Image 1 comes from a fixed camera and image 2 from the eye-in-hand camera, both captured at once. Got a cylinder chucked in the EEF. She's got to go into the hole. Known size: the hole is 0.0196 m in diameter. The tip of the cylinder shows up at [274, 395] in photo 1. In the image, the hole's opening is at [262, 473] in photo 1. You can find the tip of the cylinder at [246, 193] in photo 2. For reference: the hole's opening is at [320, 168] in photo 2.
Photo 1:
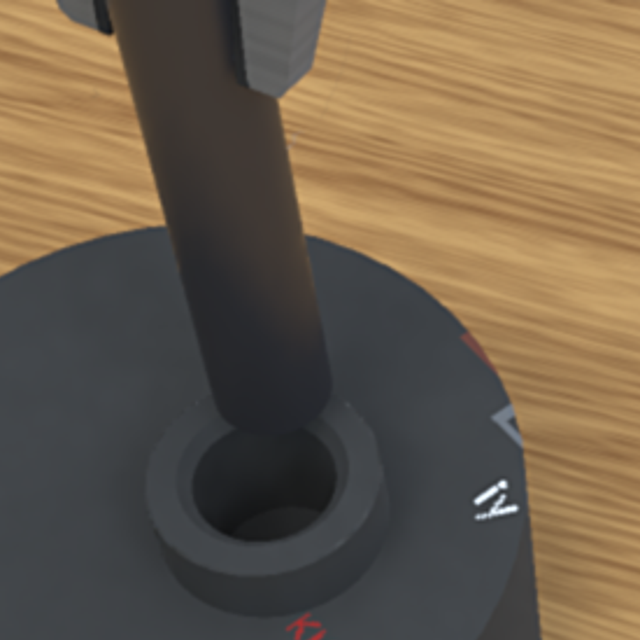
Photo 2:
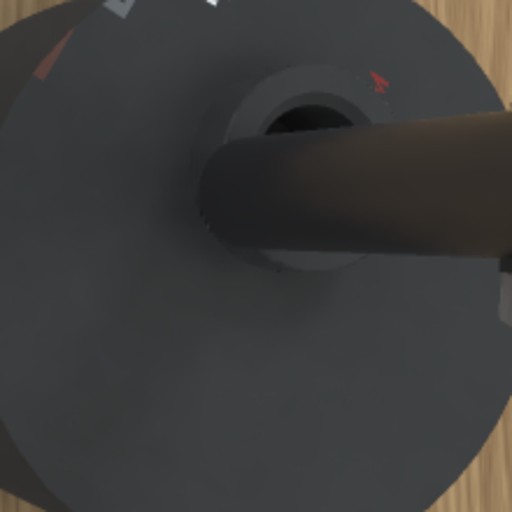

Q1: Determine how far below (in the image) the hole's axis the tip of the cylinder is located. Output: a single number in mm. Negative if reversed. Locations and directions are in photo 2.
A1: 3.3
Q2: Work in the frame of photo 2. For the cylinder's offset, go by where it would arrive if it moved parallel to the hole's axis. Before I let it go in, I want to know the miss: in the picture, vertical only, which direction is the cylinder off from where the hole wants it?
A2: Down
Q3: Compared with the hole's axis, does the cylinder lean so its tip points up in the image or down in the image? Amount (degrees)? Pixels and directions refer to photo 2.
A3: 0°
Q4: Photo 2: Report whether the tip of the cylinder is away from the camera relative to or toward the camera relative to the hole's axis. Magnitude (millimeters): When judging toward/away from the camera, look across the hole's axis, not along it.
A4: Toward, 12.4 mm
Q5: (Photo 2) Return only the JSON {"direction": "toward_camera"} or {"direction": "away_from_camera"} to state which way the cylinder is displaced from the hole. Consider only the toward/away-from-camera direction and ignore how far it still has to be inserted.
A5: {"direction": "toward_camera"}
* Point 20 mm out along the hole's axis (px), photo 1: [239, 385]
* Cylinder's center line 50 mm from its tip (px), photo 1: [217, 146]
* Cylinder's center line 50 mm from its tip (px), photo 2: [430, 187]
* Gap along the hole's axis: 0.2 mm
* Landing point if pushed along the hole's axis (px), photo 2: [245, 193]
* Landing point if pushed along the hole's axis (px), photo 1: [274, 396]
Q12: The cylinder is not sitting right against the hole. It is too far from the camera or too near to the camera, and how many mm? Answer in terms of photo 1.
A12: Too far from the camera, by 12.1 mm.
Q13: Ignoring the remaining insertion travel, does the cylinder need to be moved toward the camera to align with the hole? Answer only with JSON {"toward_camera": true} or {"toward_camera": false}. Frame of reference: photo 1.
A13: {"toward_camera": true}
